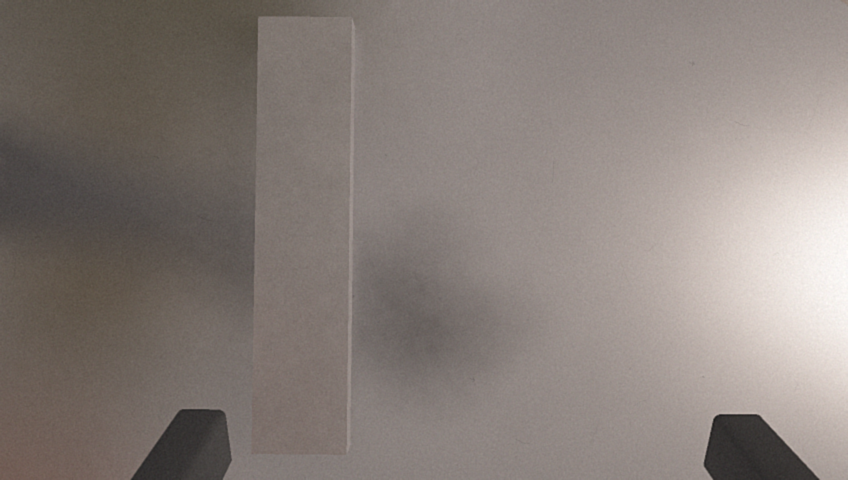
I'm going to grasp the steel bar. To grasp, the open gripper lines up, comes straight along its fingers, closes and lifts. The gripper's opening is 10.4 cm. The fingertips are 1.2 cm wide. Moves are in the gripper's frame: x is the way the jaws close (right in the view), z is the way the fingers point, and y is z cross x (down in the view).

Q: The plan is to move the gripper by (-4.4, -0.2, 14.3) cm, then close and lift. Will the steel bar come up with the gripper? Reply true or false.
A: true

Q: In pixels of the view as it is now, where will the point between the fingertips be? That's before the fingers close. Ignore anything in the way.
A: (351, 228)

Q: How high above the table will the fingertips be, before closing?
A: 0.8 cm
